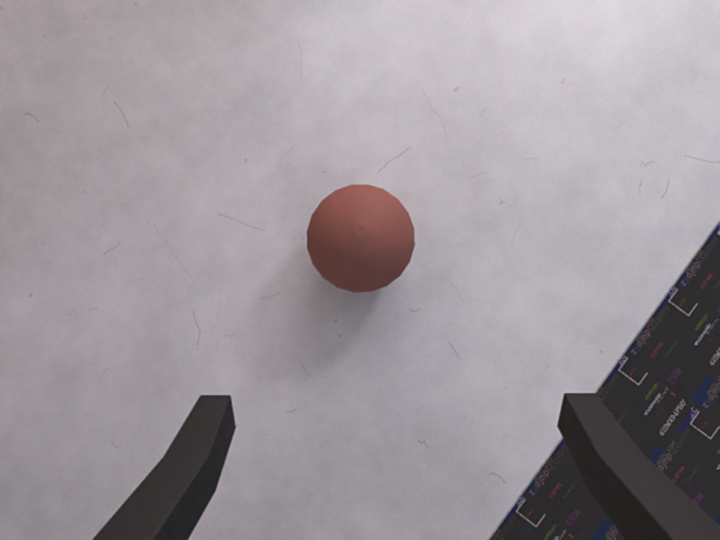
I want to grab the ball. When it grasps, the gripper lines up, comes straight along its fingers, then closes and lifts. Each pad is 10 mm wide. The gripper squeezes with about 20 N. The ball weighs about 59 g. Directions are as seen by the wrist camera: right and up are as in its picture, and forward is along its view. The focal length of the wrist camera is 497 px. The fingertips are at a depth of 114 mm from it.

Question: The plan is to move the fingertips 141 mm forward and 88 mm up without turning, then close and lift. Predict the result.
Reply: The fingers miss it, and close on air.

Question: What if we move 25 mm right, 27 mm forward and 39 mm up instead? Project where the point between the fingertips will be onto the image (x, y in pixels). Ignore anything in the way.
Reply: (478, 245)

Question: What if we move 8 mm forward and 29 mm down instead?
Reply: (393, 521)

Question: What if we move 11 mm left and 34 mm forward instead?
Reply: (352, 378)

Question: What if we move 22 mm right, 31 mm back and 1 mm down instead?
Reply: (542, 470)

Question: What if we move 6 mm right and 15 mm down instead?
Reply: (423, 474)

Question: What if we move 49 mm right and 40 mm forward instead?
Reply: (545, 374)

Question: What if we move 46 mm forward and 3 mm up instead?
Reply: (385, 360)
